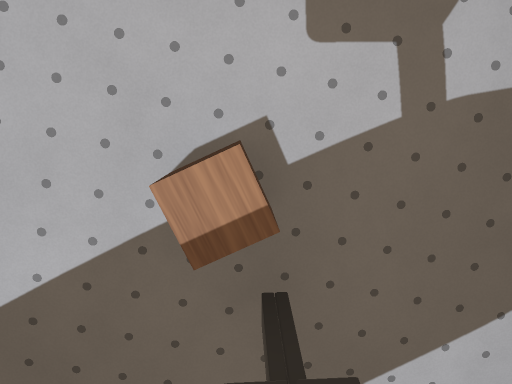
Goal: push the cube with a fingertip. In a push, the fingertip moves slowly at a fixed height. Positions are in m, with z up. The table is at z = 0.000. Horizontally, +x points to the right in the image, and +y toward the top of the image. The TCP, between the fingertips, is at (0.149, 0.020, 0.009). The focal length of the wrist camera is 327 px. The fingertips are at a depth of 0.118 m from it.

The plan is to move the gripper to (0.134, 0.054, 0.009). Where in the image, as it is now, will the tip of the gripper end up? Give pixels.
(231, 217)

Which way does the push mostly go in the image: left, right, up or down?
up

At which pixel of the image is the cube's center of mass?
(219, 198)

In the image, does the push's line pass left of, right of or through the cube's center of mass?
Through it

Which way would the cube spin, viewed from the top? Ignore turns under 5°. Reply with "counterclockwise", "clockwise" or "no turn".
no turn

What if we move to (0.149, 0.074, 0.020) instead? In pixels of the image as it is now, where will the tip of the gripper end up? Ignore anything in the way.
(279, 160)
